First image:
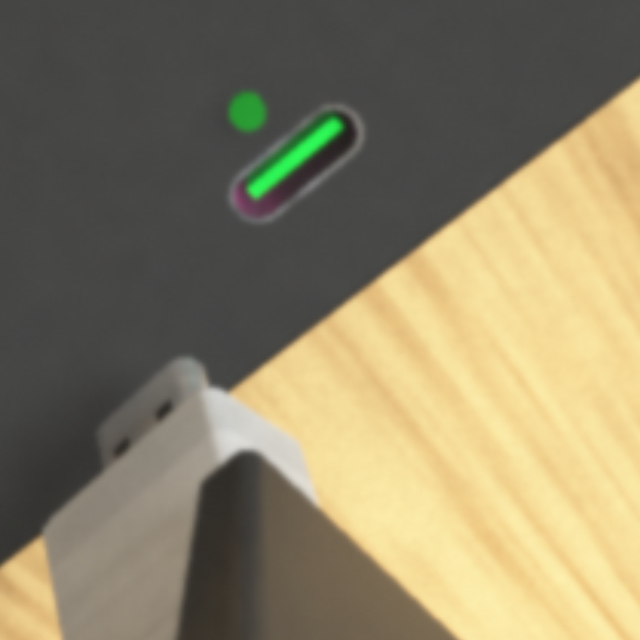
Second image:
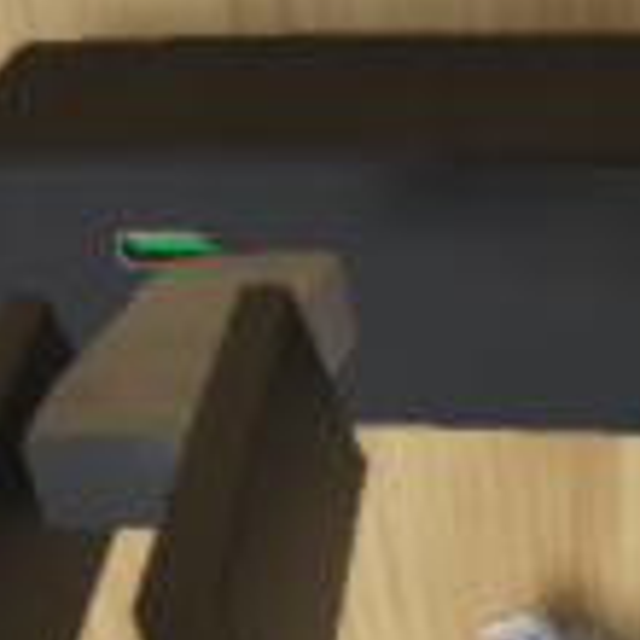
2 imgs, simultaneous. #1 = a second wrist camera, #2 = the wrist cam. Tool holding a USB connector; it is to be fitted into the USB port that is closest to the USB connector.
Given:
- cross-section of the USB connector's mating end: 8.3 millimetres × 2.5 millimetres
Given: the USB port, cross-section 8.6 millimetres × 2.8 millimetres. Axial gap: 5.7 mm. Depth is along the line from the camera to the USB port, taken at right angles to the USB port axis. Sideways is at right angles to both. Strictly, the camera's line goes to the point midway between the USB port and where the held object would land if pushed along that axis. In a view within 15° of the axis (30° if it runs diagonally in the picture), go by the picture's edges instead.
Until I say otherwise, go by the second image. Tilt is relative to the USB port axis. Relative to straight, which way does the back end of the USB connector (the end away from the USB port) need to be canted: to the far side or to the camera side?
Far side

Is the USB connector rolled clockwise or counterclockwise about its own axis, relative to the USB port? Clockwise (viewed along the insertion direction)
Counterclockwise

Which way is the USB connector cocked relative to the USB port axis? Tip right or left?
Right

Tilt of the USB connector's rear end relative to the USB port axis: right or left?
Left

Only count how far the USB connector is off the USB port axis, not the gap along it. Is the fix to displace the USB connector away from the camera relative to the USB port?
Yes

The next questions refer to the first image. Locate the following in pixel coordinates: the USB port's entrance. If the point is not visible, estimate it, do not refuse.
[295, 164]

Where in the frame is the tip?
[149, 401]

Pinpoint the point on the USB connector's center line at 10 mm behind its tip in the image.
[179, 522]

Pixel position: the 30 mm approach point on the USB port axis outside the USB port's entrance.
[340, 480]

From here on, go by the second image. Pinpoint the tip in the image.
[296, 262]

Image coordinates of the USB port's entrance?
[163, 250]

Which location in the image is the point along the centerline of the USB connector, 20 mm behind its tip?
[196, 381]

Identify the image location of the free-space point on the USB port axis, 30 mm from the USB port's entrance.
[26, 500]

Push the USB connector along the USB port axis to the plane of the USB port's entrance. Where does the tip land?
[317, 219]

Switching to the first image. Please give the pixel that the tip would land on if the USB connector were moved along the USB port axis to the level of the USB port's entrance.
[149, 348]

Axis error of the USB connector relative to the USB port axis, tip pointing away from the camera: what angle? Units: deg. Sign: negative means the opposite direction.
-9

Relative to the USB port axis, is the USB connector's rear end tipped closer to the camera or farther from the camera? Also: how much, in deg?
9° farther
